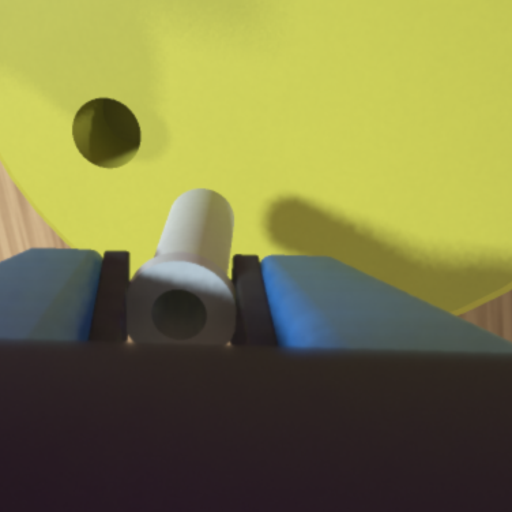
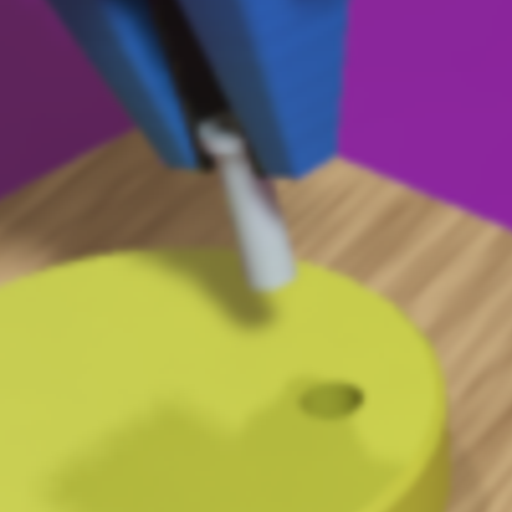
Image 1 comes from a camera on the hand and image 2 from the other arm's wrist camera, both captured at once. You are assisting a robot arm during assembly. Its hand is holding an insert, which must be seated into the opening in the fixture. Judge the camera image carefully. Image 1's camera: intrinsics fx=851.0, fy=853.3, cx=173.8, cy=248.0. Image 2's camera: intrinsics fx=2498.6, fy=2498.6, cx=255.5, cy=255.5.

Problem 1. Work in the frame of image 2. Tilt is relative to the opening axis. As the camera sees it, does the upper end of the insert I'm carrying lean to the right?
No
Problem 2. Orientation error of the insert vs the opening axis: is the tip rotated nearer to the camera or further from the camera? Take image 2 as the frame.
nearer
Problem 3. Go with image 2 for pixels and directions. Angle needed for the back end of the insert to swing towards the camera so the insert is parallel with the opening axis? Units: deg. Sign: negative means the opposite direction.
5
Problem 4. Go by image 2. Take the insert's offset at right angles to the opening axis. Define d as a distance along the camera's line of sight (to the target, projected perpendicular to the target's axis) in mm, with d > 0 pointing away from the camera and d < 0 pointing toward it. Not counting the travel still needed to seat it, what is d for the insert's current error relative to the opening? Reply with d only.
14.0
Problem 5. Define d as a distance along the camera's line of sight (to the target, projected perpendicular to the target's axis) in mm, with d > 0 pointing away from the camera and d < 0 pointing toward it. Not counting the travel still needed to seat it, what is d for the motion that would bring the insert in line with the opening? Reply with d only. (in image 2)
-14.0
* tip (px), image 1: (201, 219)
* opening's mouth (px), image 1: (106, 133)
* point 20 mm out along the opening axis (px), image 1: (43, 184)
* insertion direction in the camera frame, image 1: [0.24, -0.38, 0.89]
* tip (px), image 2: (271, 276)
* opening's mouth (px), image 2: (331, 400)
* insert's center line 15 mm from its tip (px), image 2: (247, 180)
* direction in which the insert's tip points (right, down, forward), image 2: [0.21, 0.87, 0.45]
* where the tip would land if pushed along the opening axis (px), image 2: (279, 347)
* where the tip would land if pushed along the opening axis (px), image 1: (222, 185)
